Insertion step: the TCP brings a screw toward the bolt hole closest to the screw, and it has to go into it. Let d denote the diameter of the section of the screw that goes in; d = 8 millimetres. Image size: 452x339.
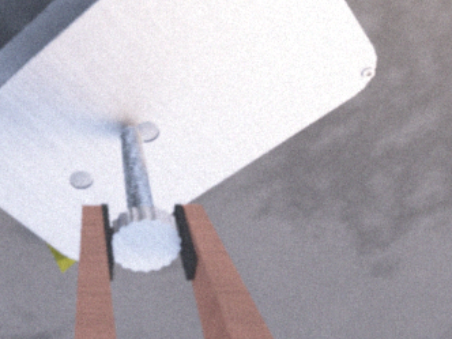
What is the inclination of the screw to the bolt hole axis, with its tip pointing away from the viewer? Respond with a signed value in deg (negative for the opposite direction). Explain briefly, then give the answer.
Tip at [130, 135]
50 mm back along its center line: [143, 232]
If it were straight, that would be at [148, 234]
The difference has a component of 3.0 px toward the viewer
At about 2.64 px/mm, that's 3.0 / 2.64 = 1.1 mm
Its back end leans asin(1.1 / 50) = 1° that way, so its tip points away from the viewer
Answer: 1

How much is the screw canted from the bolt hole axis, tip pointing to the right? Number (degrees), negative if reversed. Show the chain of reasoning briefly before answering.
Tip at [130, 135]
50 mm back along its center line: [143, 232]
If it were straight, that would be at [148, 234]
The difference has a component of 3.8 px to the left
At about 3.65 px/mm, that's 3.8 / 3.65 = 1.0 mm
Its back end leans asin(1.0 / 50) = 1° that way, so its tip points to the right
Answer: 1

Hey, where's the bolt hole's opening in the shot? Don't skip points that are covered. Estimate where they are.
[146, 132]

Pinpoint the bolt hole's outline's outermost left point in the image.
[134, 134]

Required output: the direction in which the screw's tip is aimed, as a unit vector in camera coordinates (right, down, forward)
[-0.01, -0.59, 0.81]

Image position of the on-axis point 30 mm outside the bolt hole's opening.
[158, 185]

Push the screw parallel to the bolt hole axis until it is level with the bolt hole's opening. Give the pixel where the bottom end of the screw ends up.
[130, 132]

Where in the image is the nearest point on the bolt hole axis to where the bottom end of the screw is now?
[147, 135]
